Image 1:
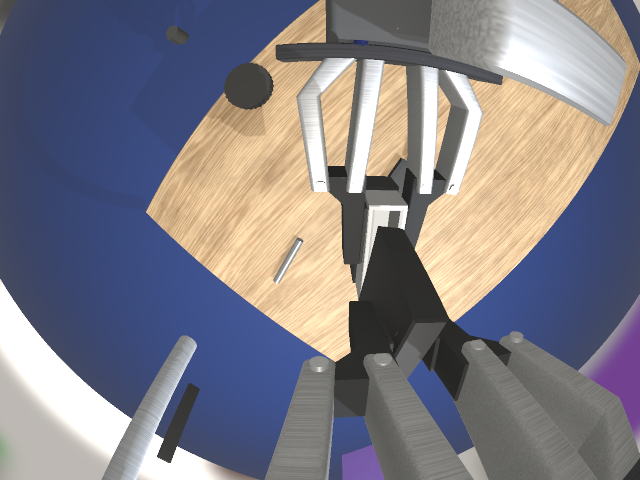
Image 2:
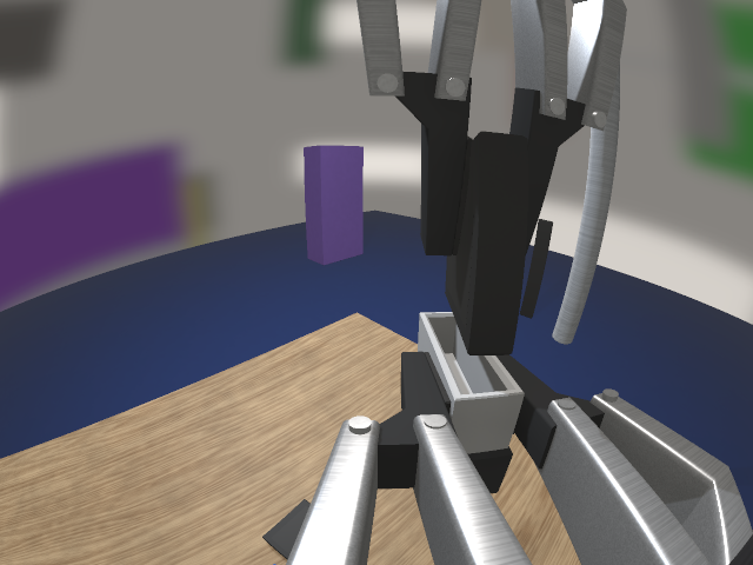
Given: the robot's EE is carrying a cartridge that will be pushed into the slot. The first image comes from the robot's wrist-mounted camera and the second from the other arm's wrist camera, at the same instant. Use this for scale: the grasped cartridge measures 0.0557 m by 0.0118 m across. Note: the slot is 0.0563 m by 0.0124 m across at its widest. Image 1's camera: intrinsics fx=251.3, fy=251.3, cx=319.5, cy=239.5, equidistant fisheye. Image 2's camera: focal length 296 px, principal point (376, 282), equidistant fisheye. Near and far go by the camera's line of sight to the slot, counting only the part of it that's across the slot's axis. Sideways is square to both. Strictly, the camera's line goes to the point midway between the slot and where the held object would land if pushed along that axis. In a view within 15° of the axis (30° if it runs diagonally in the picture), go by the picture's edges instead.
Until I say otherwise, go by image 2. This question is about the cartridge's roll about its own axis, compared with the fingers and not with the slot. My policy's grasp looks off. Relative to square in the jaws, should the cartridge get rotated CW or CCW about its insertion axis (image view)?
CCW

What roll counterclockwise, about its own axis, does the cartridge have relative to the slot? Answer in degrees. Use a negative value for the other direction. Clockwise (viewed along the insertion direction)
-6.7

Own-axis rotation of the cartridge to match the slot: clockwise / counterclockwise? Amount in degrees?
counterclockwise, 6.7 deg

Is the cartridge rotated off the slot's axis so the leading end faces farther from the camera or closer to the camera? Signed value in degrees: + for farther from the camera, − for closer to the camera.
0.0

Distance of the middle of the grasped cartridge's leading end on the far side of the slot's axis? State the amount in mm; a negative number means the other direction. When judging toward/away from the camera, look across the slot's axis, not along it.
4.1

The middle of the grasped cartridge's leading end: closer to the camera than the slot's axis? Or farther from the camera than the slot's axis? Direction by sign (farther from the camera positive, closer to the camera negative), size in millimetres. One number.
4.1
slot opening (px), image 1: (381, 261)
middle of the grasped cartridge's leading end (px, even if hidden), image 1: (376, 275)
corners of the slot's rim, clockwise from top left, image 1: (375, 211), (401, 211), (385, 299), (364, 300)
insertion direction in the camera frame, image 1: [0.00, -0.53, 0.85]
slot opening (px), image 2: (459, 342)
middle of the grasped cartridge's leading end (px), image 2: (470, 318)
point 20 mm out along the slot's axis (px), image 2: (465, 283)
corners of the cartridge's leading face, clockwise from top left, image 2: (446, 295), (470, 296), (507, 355), (469, 355)
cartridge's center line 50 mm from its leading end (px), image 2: (477, 164)
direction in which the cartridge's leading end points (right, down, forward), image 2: [0.00, 0.97, 0.23]
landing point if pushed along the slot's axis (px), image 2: (468, 338)
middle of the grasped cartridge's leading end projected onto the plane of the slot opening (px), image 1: (373, 266)

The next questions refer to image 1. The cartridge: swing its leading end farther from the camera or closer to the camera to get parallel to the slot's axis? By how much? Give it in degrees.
0.0 deg
